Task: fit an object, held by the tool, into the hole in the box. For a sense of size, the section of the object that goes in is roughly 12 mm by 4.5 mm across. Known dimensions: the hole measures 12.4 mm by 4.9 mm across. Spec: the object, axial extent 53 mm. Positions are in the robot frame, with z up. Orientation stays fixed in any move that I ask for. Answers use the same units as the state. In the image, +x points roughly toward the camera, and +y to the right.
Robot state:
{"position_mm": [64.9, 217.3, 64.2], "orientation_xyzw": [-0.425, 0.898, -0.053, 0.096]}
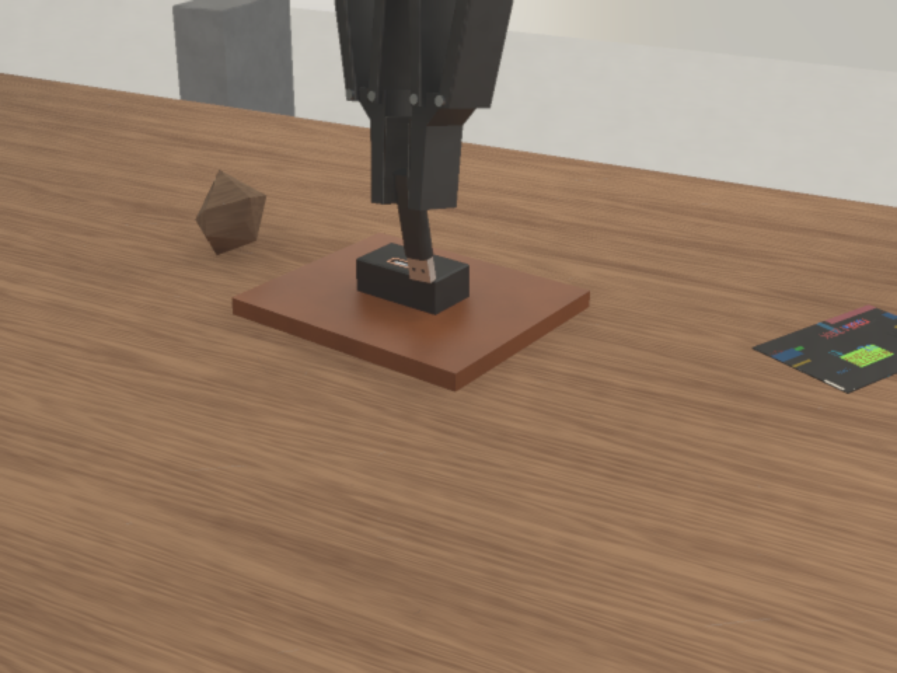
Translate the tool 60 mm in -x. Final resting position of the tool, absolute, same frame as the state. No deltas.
[4.9, 217.3, 64.2]
